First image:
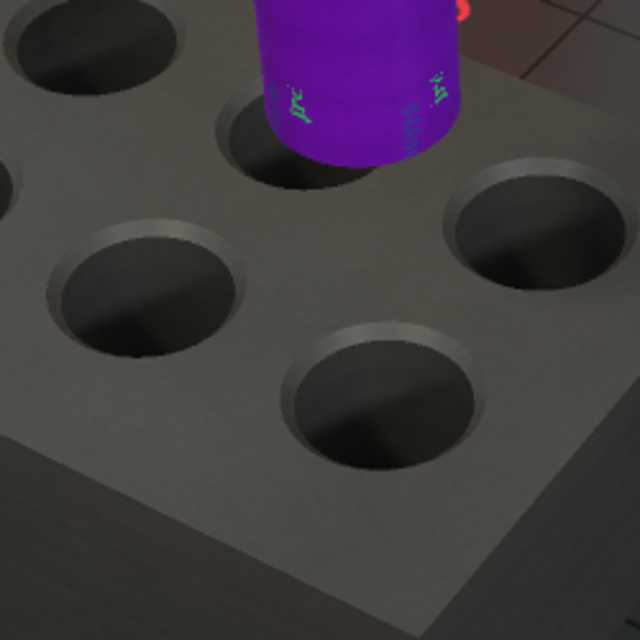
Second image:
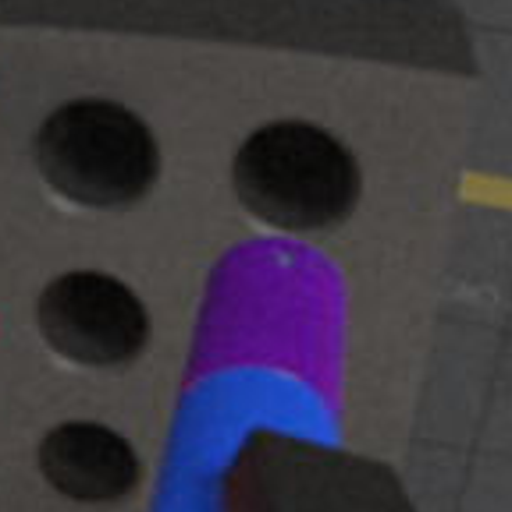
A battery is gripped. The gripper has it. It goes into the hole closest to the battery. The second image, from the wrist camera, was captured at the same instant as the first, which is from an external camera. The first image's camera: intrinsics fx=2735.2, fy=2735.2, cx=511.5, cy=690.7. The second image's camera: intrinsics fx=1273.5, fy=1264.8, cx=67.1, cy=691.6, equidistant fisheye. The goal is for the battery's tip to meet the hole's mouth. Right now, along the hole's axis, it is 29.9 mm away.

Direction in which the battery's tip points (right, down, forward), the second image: [0.20, -0.72, 0.66]
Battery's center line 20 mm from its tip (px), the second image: x=258, y=405
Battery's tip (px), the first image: x=363, y=106
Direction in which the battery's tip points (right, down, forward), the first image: [0.01, 0.62, 0.79]
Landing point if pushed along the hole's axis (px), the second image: x=291, y=181
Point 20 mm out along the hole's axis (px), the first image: x=370, y=209
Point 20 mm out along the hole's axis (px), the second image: x=281, y=253
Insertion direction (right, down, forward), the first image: [0.01, 0.62, 0.79]
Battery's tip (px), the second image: x=274, y=297
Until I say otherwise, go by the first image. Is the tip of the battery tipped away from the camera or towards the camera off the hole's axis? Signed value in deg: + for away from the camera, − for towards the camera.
0
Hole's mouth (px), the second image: x=292, y=180
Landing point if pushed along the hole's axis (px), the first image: x=383, y=393
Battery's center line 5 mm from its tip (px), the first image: x=359, y=51
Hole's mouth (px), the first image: x=383, y=394
